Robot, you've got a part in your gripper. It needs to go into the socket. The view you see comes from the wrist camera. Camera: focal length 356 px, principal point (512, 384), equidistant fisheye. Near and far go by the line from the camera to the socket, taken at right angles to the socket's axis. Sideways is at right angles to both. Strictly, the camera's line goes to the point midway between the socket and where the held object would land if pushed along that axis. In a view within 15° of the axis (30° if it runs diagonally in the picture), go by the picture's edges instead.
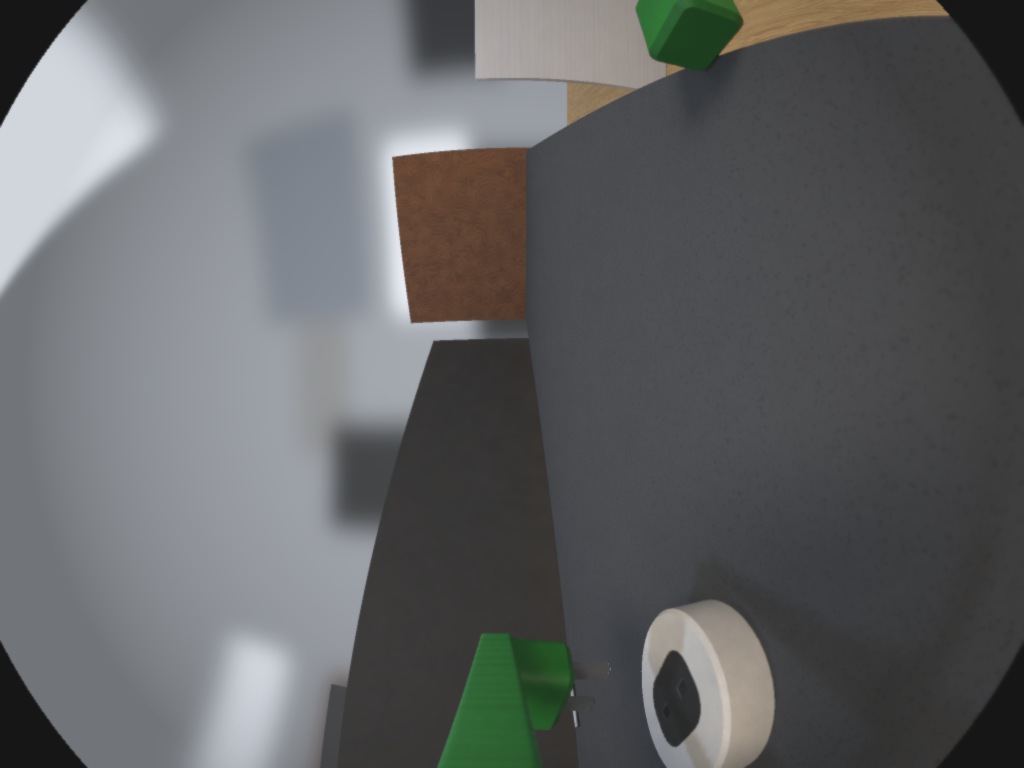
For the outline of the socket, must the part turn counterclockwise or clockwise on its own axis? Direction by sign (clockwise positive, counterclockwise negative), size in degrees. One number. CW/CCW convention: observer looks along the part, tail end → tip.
12

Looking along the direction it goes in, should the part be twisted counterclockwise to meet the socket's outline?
No.

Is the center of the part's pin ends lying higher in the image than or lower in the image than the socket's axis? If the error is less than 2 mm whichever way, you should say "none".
Higher

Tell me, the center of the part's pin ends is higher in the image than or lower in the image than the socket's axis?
Higher

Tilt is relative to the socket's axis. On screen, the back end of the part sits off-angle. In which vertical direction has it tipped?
Up

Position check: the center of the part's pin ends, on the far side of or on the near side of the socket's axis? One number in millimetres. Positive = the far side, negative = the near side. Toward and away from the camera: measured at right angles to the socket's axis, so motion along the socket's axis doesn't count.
7.5

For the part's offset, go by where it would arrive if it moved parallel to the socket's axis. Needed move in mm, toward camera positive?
7.5 mm

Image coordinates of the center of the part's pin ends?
(600, 688)

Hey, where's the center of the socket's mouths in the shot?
(673, 700)

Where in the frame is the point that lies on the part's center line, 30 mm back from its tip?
(526, 685)

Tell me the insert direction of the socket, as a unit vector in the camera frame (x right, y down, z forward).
[1.00, -0.02, 0.02]

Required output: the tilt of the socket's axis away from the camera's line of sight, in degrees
68°

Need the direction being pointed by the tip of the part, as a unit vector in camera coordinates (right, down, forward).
[0.99, 0.16, -0.02]

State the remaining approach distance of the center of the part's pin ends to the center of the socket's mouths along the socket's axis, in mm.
26.9 mm

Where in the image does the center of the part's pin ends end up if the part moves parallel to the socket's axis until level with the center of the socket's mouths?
(662, 676)

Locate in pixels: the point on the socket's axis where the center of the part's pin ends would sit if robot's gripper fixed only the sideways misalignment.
(607, 715)
